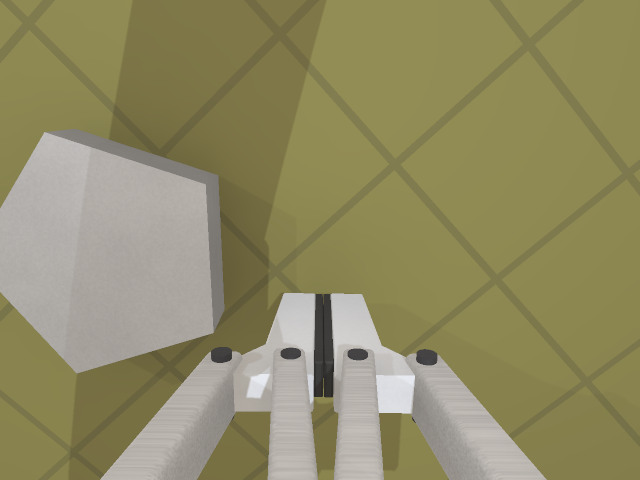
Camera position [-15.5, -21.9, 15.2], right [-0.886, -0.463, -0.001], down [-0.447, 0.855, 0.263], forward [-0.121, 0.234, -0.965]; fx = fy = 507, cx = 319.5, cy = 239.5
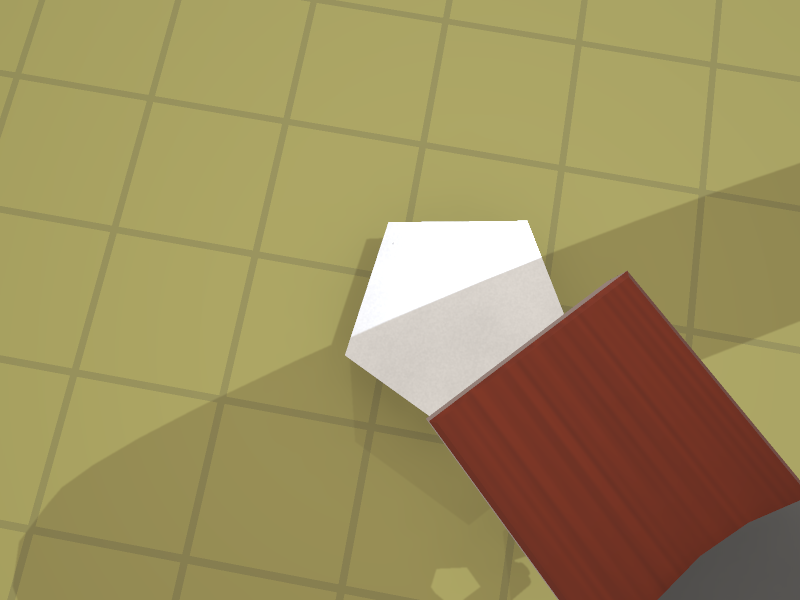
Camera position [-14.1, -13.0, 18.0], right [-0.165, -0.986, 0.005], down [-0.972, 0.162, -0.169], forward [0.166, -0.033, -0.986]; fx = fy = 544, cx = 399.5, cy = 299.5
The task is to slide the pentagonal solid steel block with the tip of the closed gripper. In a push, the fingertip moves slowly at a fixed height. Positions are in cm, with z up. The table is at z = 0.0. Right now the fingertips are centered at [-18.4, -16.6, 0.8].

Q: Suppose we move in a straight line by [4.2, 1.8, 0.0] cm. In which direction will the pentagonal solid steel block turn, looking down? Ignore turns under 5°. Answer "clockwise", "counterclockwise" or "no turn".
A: clockwise

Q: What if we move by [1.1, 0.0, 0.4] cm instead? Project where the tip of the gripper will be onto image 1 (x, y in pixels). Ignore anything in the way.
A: [288, 296]

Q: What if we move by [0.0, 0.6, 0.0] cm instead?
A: [313, 324]

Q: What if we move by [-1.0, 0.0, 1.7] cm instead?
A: [356, 348]

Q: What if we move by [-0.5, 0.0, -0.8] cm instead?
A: [337, 304]
